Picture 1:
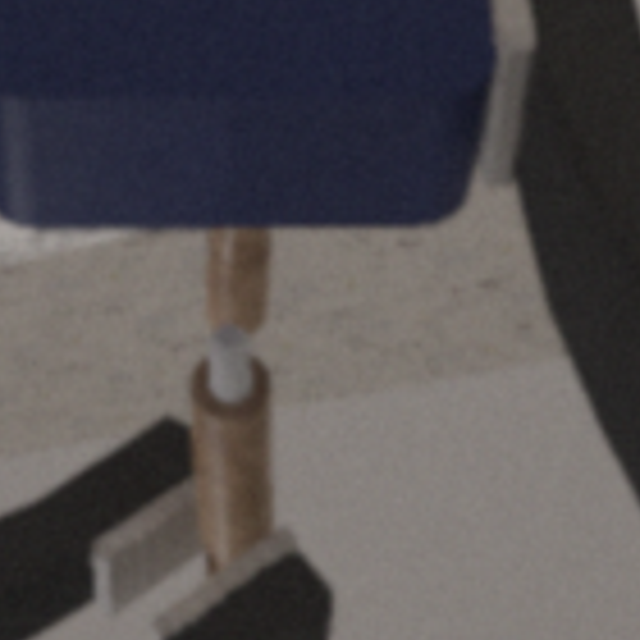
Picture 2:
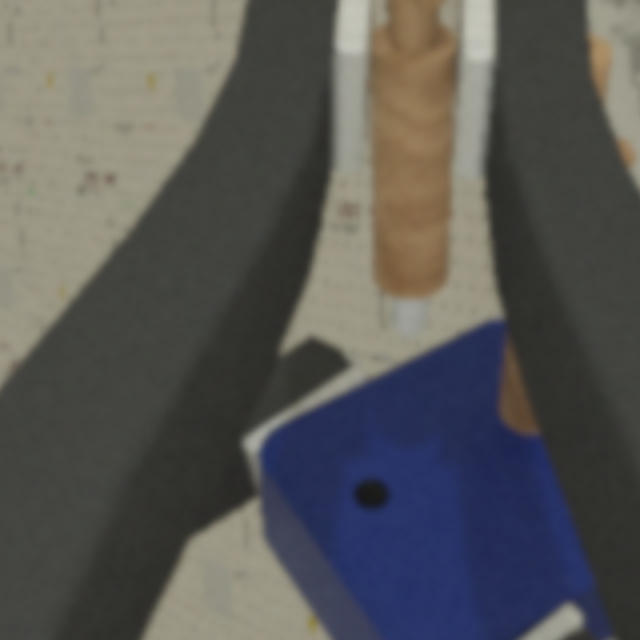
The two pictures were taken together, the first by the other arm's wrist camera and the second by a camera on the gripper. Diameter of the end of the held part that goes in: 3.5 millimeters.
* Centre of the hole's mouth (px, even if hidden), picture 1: (265, 158)
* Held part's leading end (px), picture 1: (228, 336)
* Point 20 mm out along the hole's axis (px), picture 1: (256, 311)
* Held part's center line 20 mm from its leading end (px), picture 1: (233, 454)
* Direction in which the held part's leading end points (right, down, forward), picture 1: [-0.05, -0.69, -0.73]
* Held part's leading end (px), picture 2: (409, 328)
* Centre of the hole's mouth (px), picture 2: (371, 494)
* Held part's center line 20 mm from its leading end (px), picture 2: (411, 174)
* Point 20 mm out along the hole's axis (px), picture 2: (376, 374)
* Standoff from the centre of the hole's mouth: 0.027 m
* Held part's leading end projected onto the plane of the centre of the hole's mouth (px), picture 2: (400, 497)
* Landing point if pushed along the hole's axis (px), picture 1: (237, 133)
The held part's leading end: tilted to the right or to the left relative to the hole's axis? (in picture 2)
Right
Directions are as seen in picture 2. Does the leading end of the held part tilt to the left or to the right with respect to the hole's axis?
Right
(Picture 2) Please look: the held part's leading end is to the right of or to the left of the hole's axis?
Right
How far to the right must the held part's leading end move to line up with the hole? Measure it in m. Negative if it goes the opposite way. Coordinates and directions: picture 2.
-0.003
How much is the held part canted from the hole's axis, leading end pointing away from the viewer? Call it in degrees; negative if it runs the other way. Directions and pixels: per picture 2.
-2
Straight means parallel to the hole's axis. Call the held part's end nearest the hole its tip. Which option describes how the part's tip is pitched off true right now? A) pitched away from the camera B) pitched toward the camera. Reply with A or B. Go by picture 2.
B
